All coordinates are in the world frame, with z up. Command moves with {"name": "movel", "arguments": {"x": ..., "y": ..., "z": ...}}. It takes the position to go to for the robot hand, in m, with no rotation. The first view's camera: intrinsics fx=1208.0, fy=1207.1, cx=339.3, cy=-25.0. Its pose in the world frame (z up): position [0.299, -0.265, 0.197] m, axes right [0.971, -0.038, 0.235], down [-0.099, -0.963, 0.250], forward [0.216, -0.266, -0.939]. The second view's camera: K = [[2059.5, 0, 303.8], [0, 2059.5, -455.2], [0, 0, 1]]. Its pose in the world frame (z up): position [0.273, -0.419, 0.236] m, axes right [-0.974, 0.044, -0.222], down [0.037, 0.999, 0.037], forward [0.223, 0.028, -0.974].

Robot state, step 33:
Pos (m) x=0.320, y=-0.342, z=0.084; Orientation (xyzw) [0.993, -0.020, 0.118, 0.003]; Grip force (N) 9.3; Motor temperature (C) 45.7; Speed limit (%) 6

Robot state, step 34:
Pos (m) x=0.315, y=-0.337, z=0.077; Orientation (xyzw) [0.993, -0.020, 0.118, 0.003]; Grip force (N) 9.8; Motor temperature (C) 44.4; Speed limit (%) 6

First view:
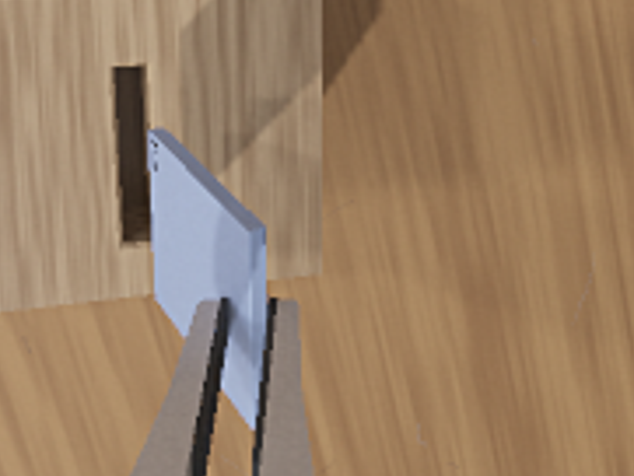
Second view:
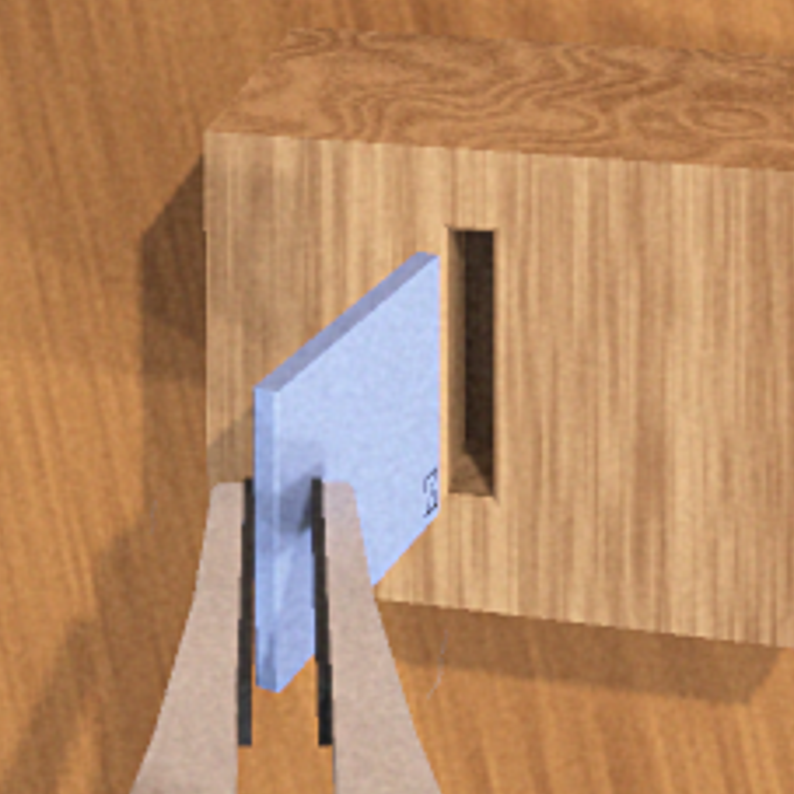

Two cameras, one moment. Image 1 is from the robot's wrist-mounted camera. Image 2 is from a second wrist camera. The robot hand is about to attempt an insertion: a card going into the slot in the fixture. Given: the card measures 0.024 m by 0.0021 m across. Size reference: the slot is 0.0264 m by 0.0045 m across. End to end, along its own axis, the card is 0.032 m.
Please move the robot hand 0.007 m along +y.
{"name": "movel", "arguments": {"x": 0.315, "y": -0.330, "z": 0.077}}
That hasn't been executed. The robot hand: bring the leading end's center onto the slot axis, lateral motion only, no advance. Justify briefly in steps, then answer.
Now at x=0.315, y=-0.337, z=0.077
Move by x=-0.002, y=0.003, z=0.000
x: 0.315 - 0.002 = 0.313
y: -0.337 + 0.003 = -0.334
z: 0.077 + 0.000 = 0.077
So: {"name": "movel", "arguments": {"x": 0.313, "y": -0.334, "z": 0.077}}
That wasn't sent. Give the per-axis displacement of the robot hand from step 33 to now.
x=-0.005, y=0.005, z=-0.007
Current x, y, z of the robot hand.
x=0.315, y=-0.337, z=0.077
